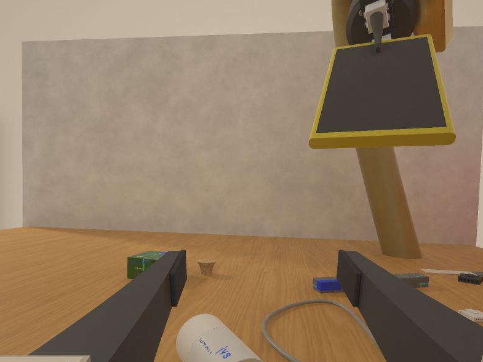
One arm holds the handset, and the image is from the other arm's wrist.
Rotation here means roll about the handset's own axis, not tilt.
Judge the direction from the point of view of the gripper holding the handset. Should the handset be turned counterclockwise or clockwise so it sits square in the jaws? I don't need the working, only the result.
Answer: Clockwise
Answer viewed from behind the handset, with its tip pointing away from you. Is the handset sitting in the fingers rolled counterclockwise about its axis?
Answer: Yes
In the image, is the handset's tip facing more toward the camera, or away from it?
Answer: Toward
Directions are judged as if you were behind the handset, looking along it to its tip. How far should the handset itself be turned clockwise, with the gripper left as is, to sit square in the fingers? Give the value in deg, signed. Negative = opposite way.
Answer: 12
